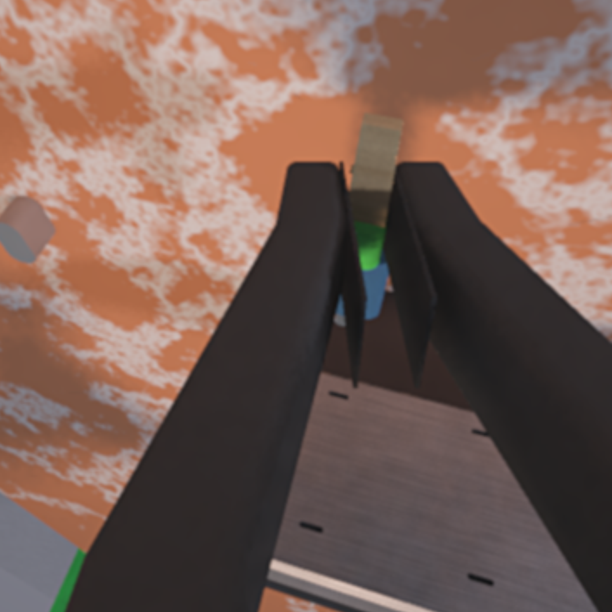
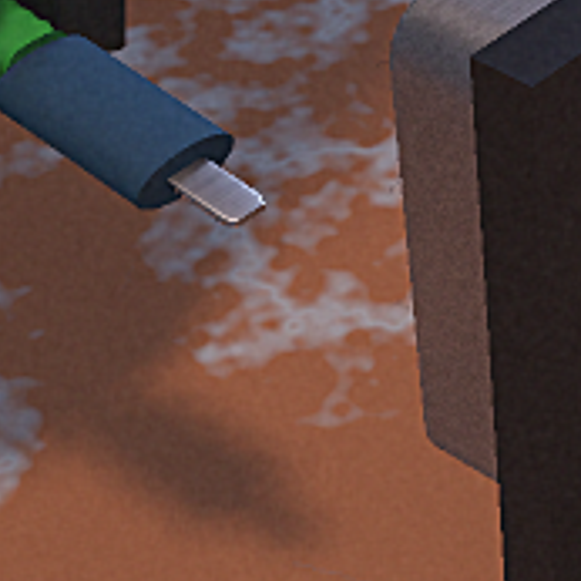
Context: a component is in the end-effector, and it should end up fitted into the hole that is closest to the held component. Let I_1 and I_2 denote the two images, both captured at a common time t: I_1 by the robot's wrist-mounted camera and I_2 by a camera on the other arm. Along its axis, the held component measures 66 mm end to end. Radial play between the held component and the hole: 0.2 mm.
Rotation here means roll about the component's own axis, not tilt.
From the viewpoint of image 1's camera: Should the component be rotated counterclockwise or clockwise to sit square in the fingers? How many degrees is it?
Counterclockwise, 16°
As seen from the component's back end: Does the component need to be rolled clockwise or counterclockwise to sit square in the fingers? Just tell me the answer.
Counterclockwise
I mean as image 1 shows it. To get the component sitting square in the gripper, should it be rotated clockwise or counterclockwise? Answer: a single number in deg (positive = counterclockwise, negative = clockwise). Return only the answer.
16
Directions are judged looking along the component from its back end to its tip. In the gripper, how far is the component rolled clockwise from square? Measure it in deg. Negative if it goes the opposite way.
16
